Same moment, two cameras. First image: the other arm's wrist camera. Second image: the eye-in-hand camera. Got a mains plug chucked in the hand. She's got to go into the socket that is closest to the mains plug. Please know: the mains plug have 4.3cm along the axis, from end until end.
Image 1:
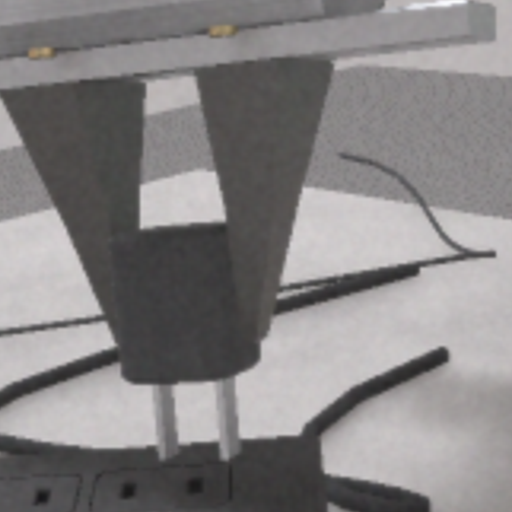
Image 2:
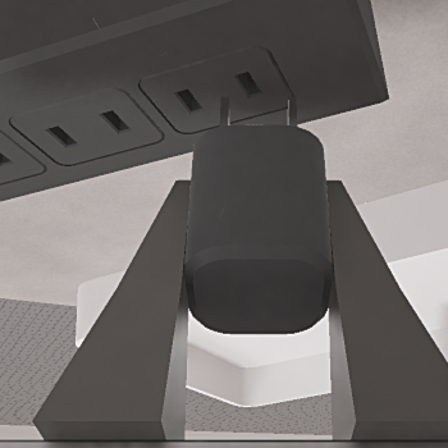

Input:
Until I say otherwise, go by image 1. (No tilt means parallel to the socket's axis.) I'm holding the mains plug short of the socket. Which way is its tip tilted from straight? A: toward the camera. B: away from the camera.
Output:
A
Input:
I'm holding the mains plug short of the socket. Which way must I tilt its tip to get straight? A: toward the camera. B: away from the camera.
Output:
B
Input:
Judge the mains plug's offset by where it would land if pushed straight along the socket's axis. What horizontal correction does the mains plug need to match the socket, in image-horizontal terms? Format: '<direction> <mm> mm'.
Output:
left 8 mm
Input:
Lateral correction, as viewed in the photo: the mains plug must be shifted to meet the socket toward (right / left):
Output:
Left
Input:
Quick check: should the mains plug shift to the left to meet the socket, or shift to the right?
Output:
It should shift to the left.
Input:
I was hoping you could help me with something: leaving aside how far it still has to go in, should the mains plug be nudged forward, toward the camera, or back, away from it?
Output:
back
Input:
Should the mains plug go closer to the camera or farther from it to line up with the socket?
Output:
Farther
